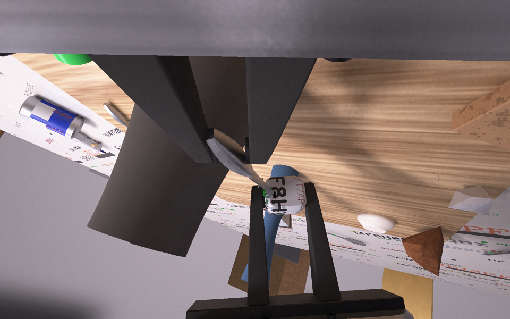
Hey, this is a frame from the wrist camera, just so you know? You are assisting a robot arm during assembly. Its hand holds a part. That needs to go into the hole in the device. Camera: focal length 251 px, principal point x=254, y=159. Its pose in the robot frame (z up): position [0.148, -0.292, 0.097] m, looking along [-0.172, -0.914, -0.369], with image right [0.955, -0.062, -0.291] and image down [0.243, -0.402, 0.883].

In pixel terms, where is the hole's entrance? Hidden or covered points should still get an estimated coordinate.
x=275, y=195

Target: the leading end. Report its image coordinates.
x=272, y=194

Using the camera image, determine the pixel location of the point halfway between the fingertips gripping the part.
x=232, y=158

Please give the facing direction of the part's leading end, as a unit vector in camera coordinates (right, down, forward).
[0.31, 0.35, 0.88]

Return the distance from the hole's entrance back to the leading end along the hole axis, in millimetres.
2.7 mm

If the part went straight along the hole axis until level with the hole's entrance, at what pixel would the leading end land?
x=272, y=195

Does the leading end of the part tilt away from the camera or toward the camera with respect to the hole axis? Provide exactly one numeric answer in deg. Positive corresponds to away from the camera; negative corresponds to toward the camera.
7

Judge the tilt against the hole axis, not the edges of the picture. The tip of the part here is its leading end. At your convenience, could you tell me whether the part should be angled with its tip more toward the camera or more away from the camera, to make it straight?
Toward

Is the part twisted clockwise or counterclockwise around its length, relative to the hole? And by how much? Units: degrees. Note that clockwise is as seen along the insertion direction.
Can't tell exactly from this view: probably between 13° clockwise and 24° counterclockwise. A closer look or another angle would help.

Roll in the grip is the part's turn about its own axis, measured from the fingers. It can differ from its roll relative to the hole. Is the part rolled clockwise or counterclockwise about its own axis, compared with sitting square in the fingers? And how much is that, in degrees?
Can't tell exactly from this view: somewhere between 24° clockwise and 12° counterclockwise. I'd look again from closer, or from another side.

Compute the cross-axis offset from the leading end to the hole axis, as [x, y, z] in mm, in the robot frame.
[1.5, -0.1, -0.6]

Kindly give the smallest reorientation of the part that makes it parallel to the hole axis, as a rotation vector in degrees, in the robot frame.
[-6, 0, -17]

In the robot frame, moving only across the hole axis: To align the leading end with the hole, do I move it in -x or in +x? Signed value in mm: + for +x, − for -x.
1.5

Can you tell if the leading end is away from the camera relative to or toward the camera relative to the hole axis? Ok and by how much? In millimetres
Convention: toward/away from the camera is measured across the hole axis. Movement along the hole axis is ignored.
toward, 0.6 mm

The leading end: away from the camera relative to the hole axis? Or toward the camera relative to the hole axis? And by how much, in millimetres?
toward, 0.6 mm

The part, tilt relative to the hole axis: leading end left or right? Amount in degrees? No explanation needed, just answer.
right, 17°

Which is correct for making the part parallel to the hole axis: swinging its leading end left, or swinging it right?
left
